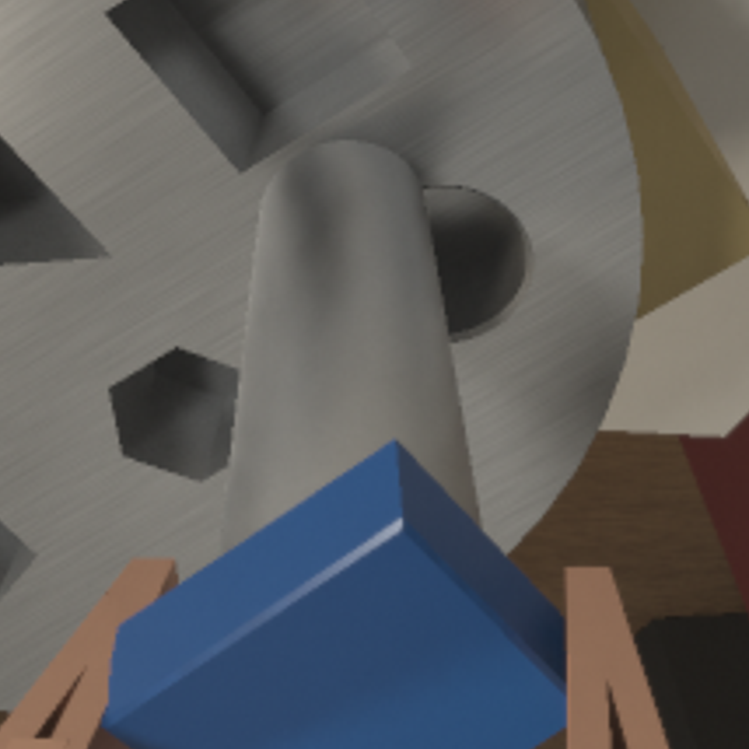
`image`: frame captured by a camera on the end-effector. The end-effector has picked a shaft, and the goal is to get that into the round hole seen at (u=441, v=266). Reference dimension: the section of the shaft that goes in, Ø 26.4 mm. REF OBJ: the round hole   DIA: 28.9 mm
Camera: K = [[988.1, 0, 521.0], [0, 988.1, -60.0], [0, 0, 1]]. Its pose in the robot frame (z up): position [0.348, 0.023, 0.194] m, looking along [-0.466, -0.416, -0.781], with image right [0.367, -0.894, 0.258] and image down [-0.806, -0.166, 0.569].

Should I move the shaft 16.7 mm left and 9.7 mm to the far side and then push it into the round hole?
No. That move goes the wrong way. Swing the shaft's rear end 6.9° left, pivoting on its tip. Shift the shaft 16.7 mm right and 9.7 mm to the far side. Then push it straight in.
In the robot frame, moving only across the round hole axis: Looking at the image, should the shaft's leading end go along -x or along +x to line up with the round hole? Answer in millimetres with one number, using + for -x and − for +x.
5.2
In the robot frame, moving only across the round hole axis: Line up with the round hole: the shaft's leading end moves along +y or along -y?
-y
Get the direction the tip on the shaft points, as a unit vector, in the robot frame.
[-0.28, -0.18, -0.94]
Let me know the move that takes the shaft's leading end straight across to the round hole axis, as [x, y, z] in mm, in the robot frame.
[-5.2, -17.3, 6.7]
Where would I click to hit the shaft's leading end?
[343, 214]
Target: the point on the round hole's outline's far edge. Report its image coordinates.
[432, 338]
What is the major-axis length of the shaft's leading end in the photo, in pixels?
167
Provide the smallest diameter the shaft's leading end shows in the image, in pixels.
143
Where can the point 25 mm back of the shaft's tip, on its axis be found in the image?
[346, 313]
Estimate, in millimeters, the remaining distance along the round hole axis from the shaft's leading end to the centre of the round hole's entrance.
1.8 mm
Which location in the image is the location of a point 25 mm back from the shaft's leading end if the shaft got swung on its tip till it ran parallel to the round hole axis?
[323, 316]
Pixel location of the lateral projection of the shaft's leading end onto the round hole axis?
[441, 273]
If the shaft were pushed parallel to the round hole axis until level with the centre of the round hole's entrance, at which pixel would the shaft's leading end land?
[345, 208]
